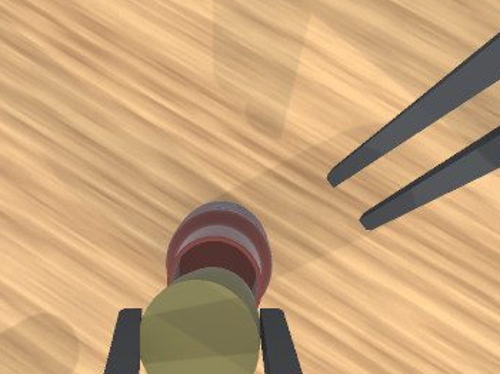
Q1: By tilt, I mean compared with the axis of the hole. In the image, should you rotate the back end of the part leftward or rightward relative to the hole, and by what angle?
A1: Rightward, 5°
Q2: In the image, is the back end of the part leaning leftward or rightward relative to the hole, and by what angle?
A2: Leftward, 5°
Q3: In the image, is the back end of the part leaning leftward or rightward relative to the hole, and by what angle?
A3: Leftward, 5°
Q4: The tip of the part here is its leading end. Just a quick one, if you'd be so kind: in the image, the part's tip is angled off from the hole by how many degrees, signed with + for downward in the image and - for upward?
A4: -2°
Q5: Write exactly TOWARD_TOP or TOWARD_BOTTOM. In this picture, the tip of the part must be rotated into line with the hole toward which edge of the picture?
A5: TOWARD_BOTTOM
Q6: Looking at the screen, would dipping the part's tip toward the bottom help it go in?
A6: Yes
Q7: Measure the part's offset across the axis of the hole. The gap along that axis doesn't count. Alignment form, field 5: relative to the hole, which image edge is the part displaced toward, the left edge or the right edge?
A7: Right edge
